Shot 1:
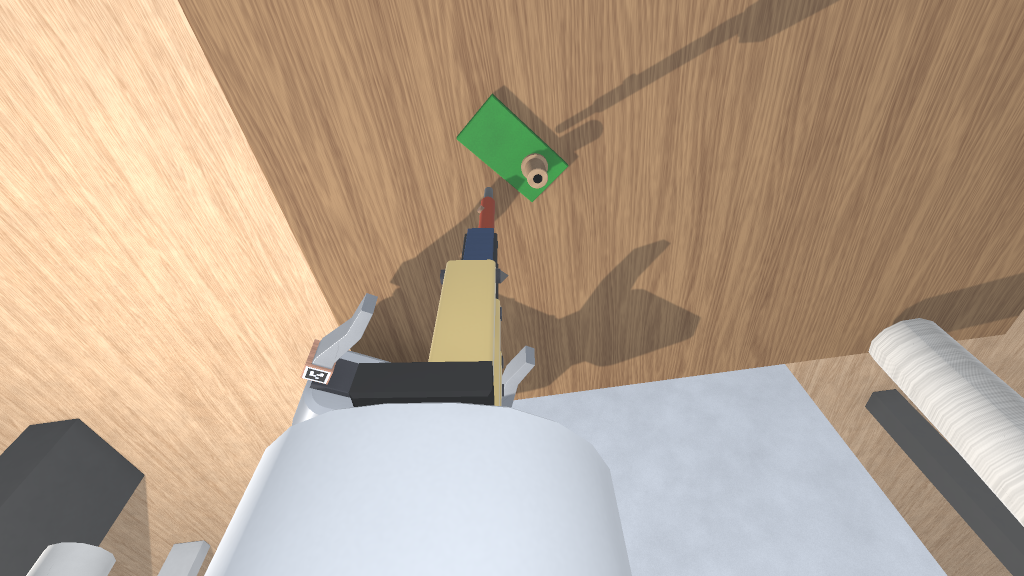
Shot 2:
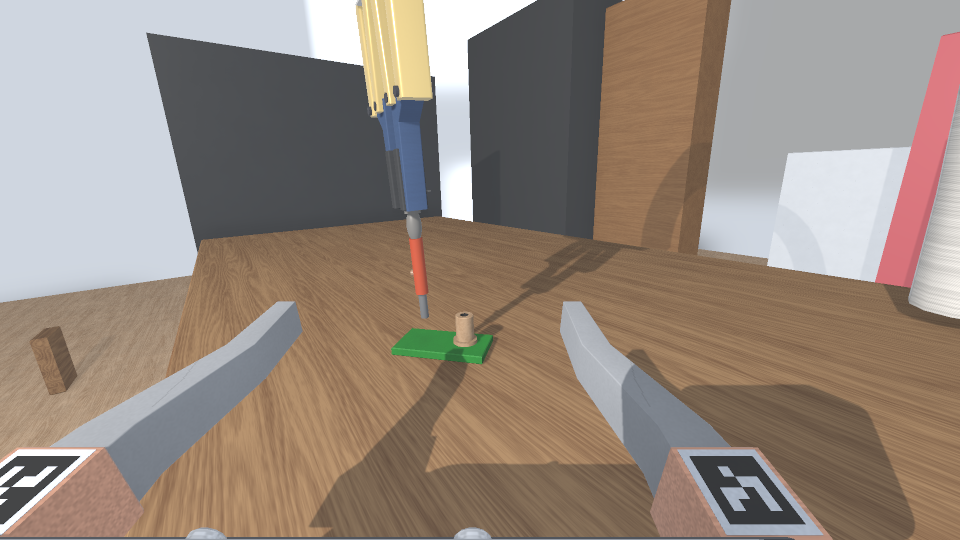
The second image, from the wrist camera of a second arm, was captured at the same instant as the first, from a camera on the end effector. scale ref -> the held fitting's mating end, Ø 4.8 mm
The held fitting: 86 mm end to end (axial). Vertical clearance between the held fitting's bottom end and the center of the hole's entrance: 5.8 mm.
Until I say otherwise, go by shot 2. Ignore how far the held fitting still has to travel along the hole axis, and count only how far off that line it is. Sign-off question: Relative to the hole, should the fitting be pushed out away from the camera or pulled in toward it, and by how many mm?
Out away from the camera, 14 mm
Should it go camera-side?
No.
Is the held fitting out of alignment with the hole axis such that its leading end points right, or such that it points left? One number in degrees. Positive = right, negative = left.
2.5
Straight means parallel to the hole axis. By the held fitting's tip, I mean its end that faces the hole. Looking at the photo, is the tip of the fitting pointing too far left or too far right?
It's pointing too far right.
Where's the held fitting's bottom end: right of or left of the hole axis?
left
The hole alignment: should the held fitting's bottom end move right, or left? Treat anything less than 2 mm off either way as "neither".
right
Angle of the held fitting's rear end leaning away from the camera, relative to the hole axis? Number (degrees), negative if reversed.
-1.3
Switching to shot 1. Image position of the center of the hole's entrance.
(537, 178)
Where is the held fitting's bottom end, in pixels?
(488, 190)
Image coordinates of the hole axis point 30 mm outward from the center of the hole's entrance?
(544, 202)
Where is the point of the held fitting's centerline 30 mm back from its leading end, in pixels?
(487, 216)
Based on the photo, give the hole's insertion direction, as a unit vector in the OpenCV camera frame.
[-0.05, -0.59, 0.80]
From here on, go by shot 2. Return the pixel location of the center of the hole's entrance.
(464, 314)
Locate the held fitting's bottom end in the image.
(425, 317)
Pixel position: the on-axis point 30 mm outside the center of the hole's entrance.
(462, 270)
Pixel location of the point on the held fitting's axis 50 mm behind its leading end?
(415, 235)
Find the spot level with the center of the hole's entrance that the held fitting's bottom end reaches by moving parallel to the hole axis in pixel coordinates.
(425, 326)
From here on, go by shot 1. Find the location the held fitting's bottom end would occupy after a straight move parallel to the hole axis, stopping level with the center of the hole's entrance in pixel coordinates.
(488, 186)
